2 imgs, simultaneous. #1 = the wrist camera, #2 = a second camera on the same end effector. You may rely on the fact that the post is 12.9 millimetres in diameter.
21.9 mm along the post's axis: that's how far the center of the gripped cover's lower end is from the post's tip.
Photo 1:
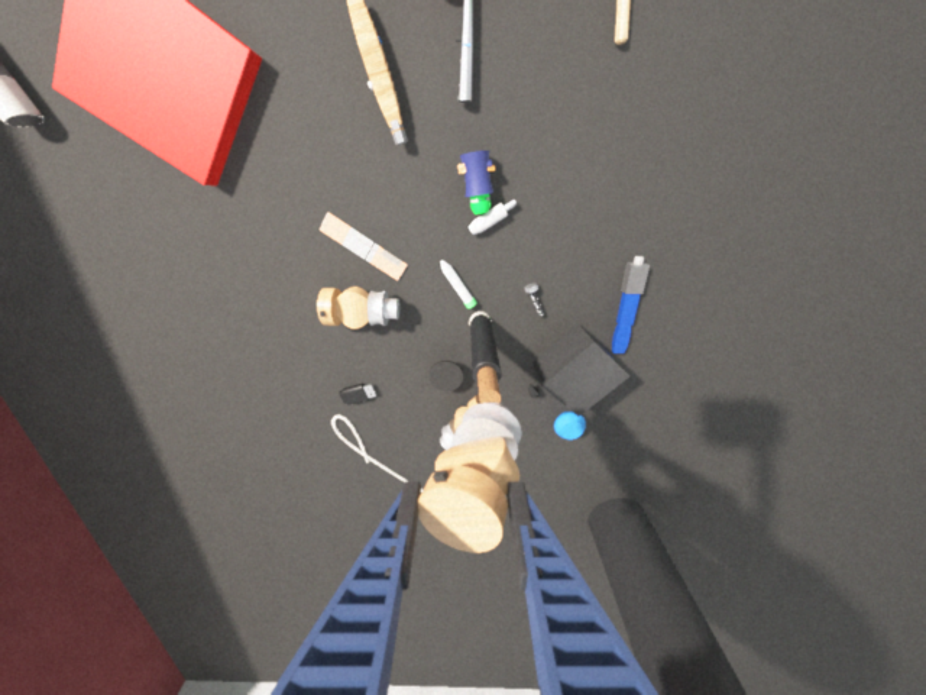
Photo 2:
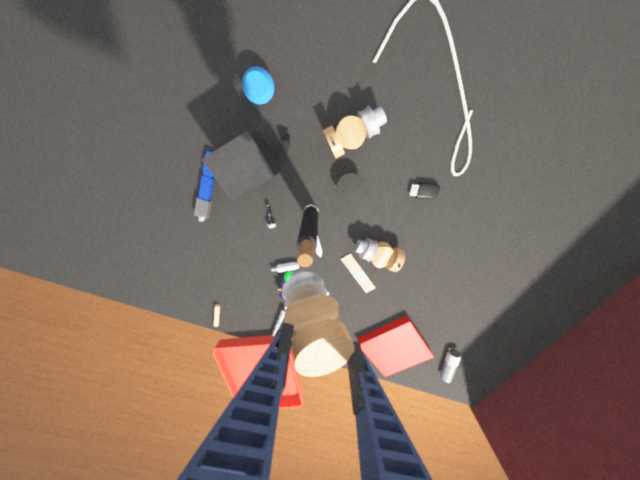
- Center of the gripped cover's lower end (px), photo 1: (495, 416)
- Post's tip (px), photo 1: (490, 399)
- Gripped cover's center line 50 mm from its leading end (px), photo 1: (469, 489)
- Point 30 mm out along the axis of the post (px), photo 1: (494, 431)
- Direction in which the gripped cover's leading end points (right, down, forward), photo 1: [0.30, -0.42, 0.86]
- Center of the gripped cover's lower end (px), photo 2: (300, 279)
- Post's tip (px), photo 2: (305, 260)
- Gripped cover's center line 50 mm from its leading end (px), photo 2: (317, 333)
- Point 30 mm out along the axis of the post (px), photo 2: (302, 281)
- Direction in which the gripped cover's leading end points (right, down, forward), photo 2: [-0.28, -0.49, 0.82]
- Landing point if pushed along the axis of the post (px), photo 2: (302, 264)
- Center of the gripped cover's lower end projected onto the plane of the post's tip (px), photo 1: (492, 393)
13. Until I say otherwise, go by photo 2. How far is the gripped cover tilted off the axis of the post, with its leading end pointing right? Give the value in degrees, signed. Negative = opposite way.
-17.1
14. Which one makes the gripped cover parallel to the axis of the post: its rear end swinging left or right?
Left
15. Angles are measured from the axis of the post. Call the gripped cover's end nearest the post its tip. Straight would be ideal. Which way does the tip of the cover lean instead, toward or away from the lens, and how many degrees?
Toward the lens, 3.1°
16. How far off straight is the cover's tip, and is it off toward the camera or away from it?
3.1°, toward the camera
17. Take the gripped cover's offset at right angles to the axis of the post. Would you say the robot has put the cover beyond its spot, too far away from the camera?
Yes
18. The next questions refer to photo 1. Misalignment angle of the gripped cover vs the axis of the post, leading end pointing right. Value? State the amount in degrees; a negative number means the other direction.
17.2
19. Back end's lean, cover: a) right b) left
b
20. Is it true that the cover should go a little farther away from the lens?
Yes
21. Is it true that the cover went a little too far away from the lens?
No
